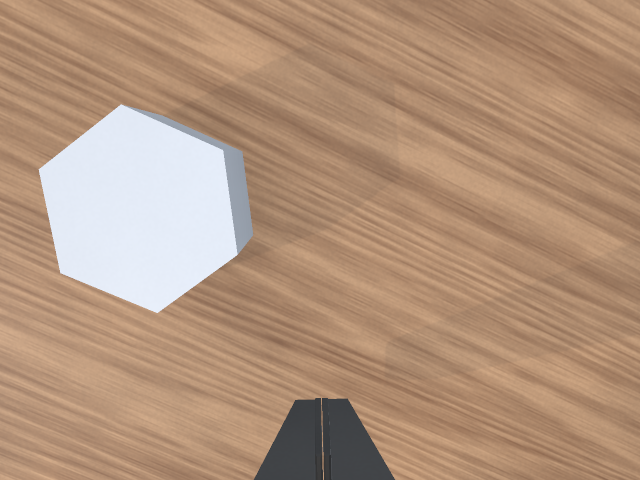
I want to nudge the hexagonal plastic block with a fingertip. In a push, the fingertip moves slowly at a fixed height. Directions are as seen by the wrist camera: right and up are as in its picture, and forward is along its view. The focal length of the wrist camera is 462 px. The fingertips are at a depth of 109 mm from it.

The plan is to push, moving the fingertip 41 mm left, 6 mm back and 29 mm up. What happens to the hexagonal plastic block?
It slides, and turns clockwise by about 20° (seen from above).
